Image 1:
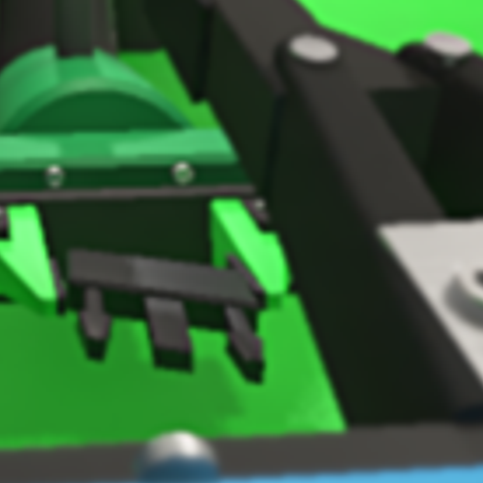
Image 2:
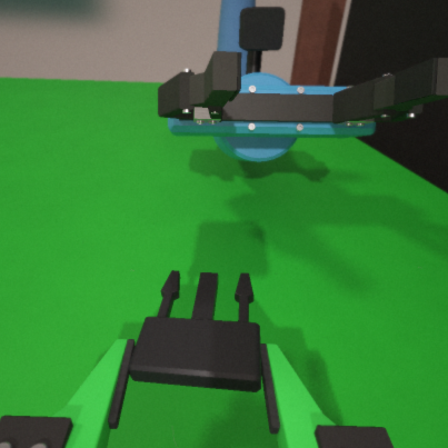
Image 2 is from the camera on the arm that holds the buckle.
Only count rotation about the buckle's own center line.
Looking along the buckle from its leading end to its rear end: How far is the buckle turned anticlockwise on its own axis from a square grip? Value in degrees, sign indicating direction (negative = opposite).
-6
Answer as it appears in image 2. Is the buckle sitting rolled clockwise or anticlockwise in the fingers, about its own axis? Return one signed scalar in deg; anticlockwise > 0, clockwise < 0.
6
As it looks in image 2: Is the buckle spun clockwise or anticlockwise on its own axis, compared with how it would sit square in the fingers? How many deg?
6° anticlockwise
